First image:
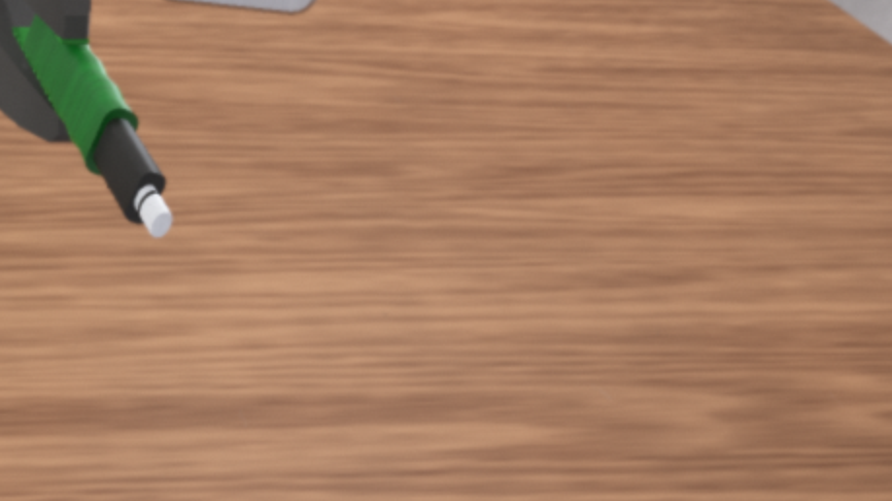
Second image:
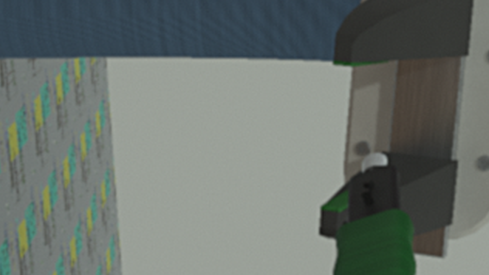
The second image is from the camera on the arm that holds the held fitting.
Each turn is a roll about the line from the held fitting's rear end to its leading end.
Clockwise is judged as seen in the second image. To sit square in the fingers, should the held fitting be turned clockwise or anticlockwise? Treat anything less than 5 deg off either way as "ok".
Clockwise
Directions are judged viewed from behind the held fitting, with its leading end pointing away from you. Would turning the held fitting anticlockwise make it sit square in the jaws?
No
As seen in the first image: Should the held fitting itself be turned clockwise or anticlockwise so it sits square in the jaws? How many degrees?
Anticlockwise, 20 deg
